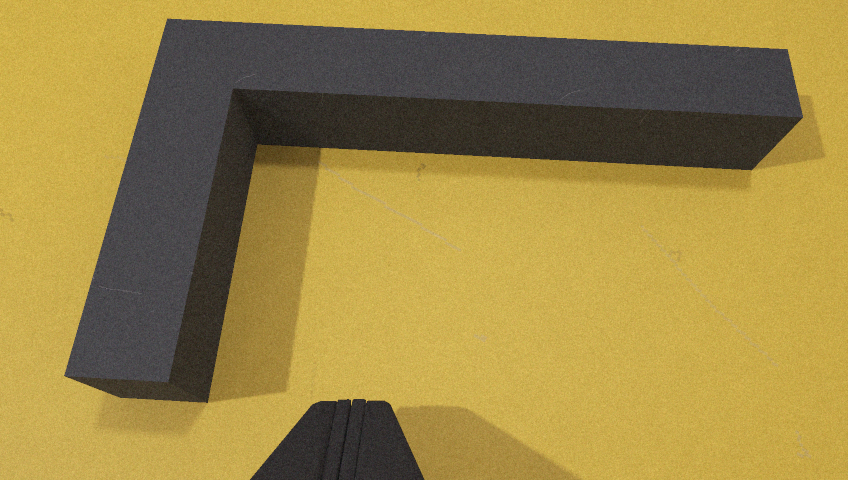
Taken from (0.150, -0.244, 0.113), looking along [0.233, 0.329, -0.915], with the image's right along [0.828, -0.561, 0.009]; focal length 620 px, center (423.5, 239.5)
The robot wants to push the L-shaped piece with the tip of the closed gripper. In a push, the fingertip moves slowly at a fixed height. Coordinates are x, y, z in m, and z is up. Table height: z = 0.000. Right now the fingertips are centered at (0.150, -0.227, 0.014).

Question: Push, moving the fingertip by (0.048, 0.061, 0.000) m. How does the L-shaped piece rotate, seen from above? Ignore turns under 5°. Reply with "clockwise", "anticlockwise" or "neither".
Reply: neither

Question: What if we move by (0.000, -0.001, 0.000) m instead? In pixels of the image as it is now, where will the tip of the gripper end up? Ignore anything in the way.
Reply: (355, 417)
